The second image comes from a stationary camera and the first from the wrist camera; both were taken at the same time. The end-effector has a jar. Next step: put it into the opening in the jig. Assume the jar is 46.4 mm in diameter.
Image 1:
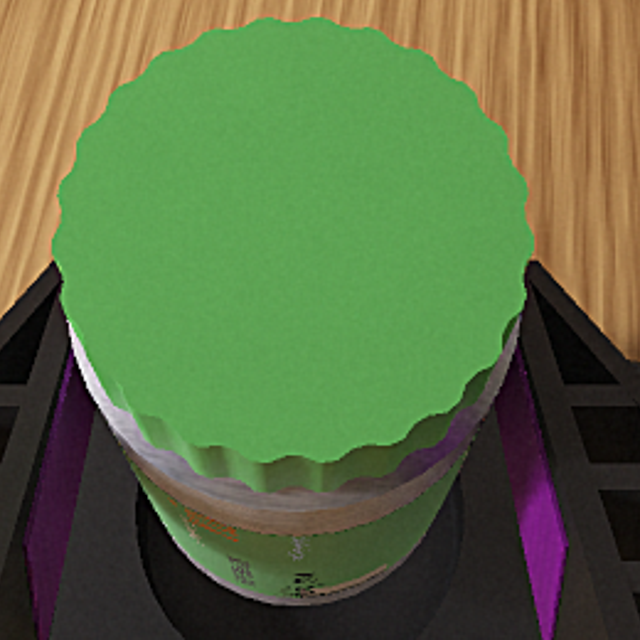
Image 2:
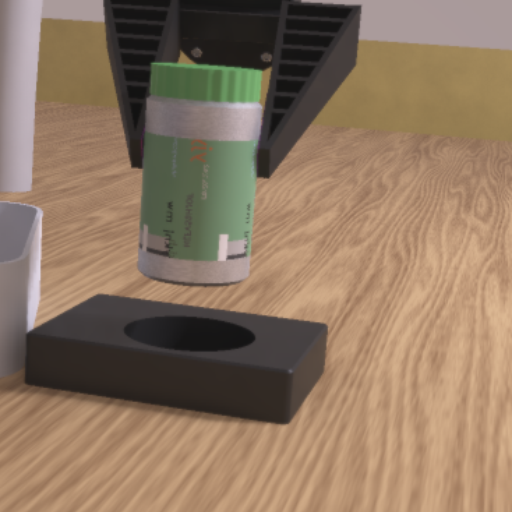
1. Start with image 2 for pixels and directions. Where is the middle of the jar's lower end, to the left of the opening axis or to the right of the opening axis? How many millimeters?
left, 0.2 mm

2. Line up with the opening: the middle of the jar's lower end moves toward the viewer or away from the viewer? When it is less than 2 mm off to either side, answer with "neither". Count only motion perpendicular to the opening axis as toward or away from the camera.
away

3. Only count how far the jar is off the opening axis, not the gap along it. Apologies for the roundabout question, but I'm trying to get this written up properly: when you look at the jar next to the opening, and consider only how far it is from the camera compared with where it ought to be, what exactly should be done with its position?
Move it farther from the camera
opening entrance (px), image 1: [299, 502]
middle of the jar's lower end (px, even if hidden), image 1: [297, 441]
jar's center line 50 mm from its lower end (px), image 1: [295, 338]
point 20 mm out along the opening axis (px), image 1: [299, 477]
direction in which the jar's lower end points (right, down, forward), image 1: [0.01, 0.53, 0.85]
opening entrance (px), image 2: [189, 332]
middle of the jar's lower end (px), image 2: [192, 275]
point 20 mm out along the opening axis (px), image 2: [192, 287]
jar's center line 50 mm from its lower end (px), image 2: [201, 155]
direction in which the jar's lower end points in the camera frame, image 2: [-0.07, 0.97, 0.23]
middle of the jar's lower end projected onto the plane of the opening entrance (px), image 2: [189, 335]
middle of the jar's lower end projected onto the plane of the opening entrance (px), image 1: [297, 477]
